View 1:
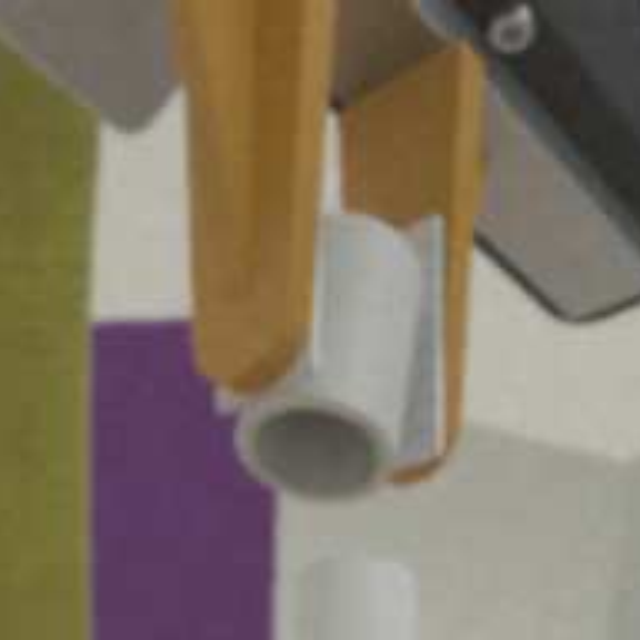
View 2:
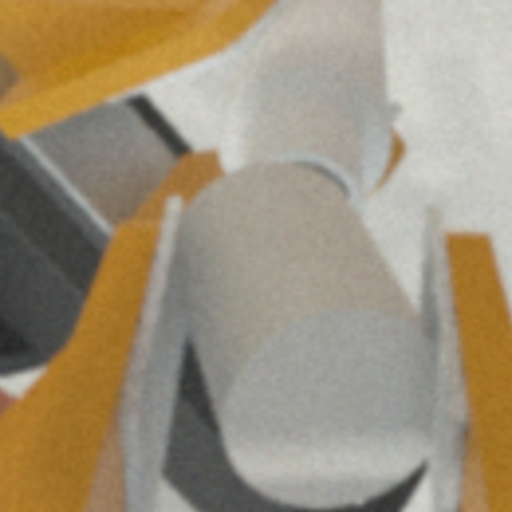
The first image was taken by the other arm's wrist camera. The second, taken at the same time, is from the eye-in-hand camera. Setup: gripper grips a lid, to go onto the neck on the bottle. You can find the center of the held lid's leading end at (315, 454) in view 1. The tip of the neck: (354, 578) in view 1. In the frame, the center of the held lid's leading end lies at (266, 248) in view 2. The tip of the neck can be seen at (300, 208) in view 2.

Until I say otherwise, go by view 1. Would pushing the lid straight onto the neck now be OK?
Not yet. Swing the lid's tail end 8° left and 12° toward the camera, pivoting on its leading end. Move the lid 0.37 cm right. Then push it straight on.

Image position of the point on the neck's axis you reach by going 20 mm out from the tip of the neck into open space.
(356, 379)

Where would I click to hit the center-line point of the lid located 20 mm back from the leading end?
(344, 296)

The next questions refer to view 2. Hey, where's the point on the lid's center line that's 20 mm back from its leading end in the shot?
(328, 387)

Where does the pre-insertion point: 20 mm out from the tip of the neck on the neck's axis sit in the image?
(293, 335)

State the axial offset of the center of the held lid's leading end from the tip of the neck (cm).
1.22 cm

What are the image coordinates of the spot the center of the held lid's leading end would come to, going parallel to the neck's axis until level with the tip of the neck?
(273, 177)

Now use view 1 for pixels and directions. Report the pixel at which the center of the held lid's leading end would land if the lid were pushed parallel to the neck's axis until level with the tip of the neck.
(313, 578)

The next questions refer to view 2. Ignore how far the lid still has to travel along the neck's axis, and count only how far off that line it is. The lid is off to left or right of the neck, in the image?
Left

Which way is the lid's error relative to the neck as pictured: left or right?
Left

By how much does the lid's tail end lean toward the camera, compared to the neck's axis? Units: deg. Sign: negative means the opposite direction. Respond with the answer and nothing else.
+3
